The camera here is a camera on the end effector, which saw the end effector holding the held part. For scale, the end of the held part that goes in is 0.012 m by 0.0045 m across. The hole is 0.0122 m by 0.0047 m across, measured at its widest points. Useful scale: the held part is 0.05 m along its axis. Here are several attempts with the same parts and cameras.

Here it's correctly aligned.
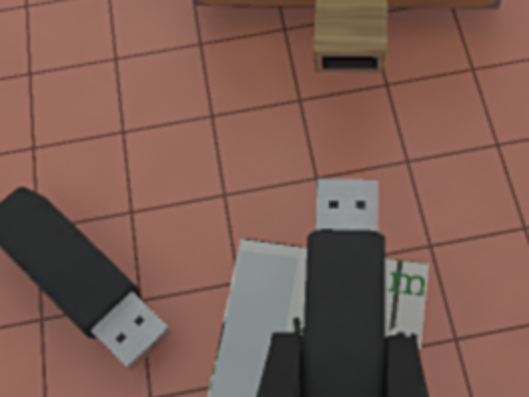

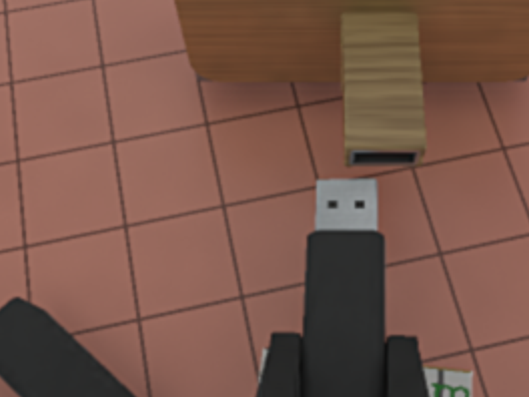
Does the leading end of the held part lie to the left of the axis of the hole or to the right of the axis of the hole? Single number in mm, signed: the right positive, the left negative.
-7.5
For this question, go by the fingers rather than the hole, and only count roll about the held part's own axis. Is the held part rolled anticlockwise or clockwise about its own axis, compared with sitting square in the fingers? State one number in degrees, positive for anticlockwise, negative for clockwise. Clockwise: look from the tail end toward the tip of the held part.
4
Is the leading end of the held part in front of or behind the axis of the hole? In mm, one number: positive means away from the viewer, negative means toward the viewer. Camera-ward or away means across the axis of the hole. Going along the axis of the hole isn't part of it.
4.9
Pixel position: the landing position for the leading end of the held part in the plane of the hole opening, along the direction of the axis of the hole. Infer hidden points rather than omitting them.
[347, 171]

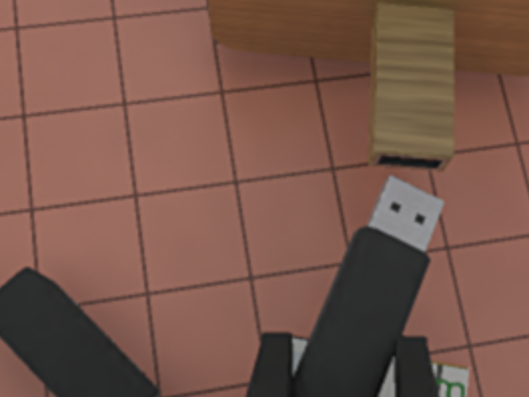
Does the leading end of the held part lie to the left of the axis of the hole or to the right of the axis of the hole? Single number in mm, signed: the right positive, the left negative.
0.9
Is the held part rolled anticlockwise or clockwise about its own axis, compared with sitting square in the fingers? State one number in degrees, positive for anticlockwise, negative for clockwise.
-16
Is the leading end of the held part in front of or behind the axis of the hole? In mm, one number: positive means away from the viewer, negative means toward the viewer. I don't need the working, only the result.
2.2
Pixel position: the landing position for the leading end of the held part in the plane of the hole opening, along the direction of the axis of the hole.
[414, 166]

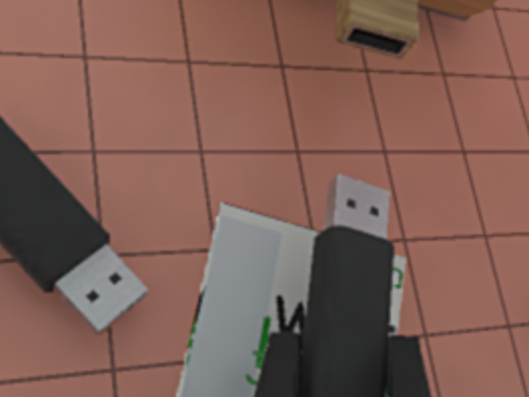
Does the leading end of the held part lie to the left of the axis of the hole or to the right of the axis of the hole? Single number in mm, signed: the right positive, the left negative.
-3.3
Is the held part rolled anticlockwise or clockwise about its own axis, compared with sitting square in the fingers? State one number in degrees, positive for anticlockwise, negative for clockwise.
-29
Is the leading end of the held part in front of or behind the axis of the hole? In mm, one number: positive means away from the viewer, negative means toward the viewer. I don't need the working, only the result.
7.2
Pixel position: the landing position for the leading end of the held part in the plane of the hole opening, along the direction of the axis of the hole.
[361, 61]

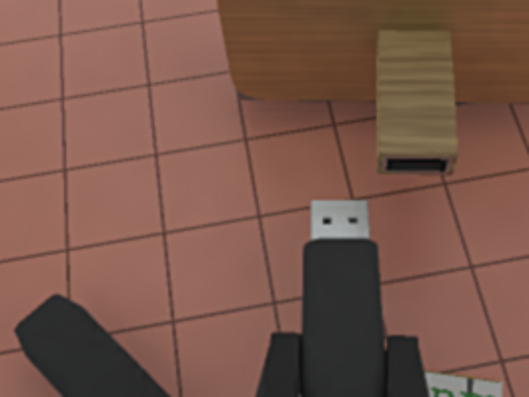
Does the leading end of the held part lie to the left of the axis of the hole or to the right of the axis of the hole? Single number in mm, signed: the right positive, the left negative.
-15.9
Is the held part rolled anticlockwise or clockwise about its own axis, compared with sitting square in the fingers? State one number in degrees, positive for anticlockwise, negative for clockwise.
0
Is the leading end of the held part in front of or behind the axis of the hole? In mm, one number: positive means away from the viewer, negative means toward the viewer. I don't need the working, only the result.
9.8
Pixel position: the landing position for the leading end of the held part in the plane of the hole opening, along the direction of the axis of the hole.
[339, 190]

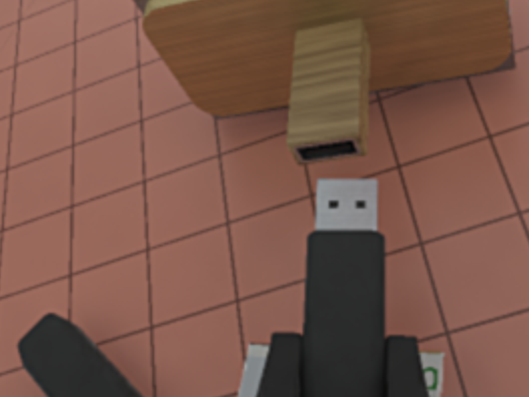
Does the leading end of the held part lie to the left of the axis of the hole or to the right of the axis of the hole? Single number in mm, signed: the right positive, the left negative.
4.5
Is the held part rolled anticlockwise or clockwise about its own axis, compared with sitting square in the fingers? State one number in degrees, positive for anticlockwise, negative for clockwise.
1
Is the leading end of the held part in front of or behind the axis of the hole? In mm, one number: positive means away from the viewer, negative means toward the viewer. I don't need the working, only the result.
-1.3
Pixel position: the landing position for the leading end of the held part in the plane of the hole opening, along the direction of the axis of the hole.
[348, 147]

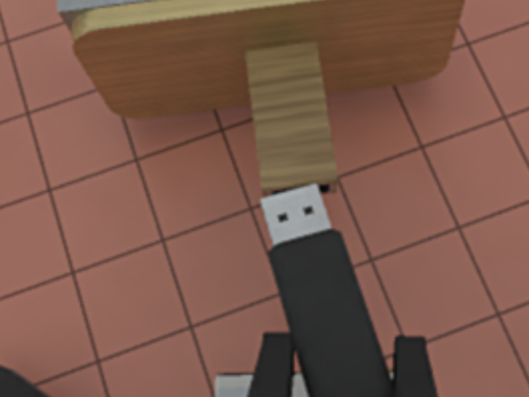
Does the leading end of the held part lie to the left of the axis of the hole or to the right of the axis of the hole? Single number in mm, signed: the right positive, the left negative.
-2.5
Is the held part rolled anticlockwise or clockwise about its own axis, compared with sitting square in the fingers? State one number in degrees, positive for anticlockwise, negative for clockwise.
2
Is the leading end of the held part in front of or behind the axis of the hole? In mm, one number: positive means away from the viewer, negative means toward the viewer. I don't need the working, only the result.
-1.8
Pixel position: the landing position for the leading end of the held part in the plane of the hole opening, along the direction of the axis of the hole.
[288, 189]

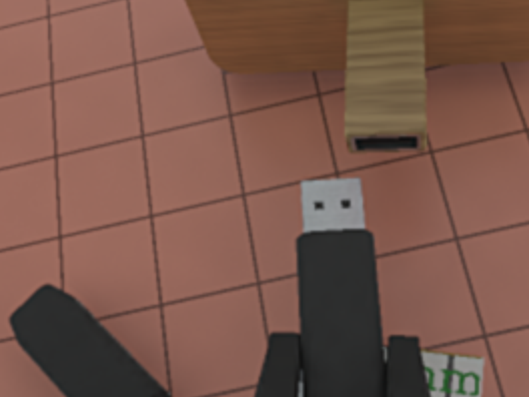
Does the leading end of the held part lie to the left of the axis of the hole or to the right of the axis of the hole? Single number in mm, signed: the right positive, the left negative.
-10.8
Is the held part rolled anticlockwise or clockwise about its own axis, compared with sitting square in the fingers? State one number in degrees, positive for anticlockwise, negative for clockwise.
0
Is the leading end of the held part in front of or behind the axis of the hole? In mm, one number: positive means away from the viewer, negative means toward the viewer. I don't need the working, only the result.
6.1
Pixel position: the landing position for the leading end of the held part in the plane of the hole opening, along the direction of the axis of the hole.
[331, 157]
